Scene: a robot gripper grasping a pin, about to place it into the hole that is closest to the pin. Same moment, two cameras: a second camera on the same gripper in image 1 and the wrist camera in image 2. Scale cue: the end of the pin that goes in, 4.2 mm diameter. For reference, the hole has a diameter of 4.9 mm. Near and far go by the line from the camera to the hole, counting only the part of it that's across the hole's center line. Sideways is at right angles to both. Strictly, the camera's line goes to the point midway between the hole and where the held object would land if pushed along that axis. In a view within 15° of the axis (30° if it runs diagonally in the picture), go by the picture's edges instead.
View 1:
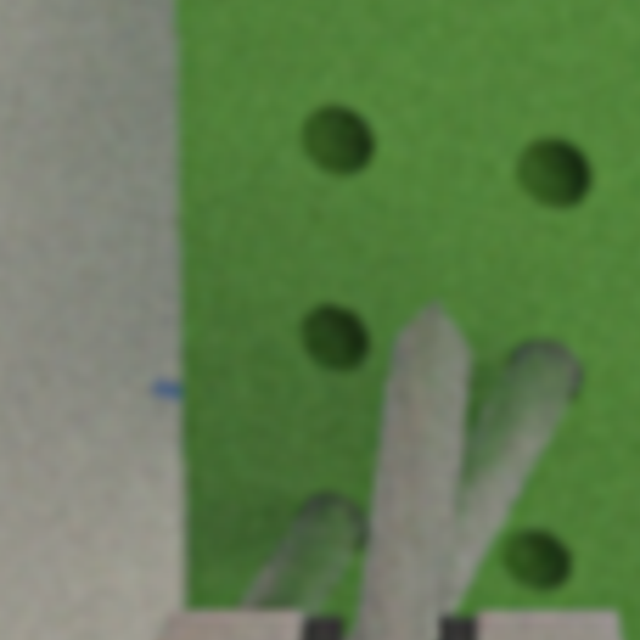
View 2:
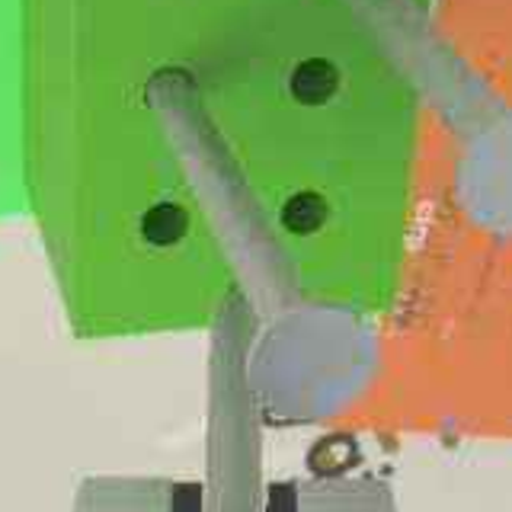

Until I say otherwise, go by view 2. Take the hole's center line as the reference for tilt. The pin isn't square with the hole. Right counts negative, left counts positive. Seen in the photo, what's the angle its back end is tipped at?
13°
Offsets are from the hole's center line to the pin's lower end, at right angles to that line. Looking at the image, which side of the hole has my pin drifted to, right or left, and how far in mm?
Right, 3.4 mm
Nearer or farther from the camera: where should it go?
farther
